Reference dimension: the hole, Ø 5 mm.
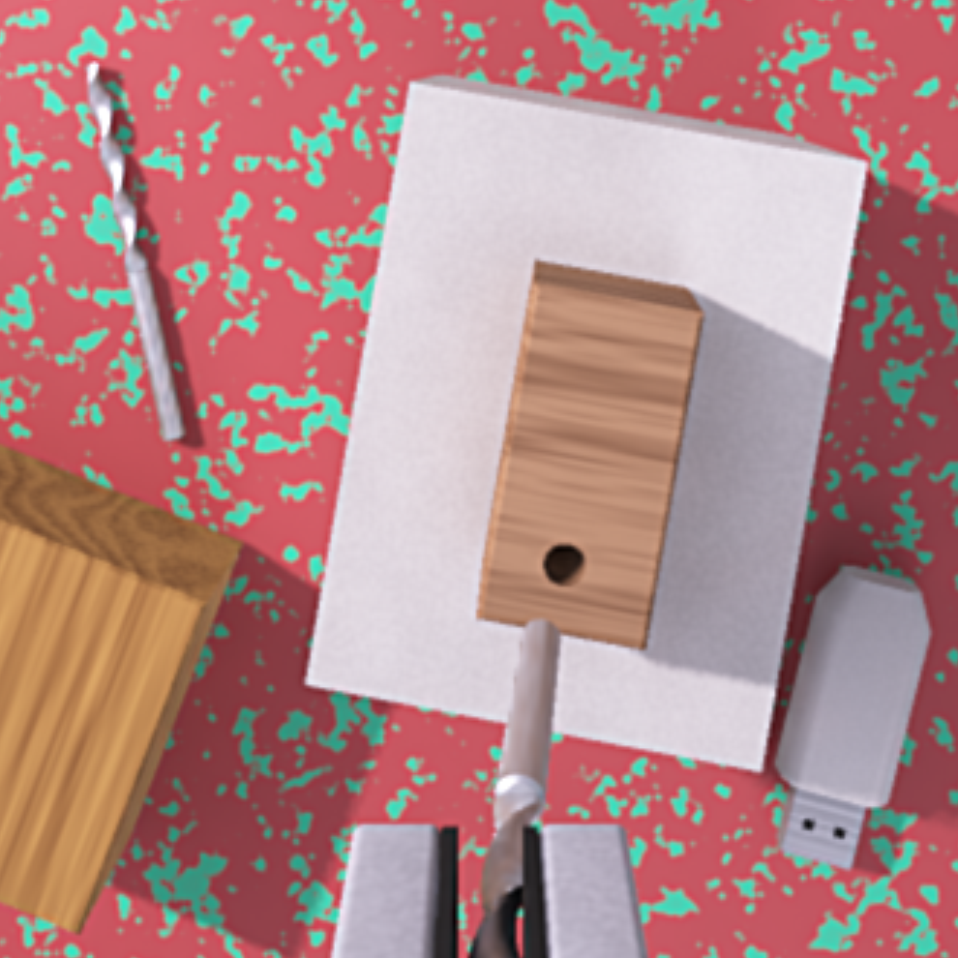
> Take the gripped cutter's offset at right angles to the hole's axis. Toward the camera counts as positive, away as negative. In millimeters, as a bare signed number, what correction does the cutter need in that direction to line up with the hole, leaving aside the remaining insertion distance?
-2.4
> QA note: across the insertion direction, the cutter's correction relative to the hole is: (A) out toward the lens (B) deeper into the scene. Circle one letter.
B
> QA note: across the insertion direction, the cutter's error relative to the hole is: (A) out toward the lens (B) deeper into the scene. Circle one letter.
A
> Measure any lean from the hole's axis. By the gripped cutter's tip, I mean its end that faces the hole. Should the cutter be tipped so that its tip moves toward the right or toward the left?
Its tip should move toward the left.
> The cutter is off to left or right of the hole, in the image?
Left
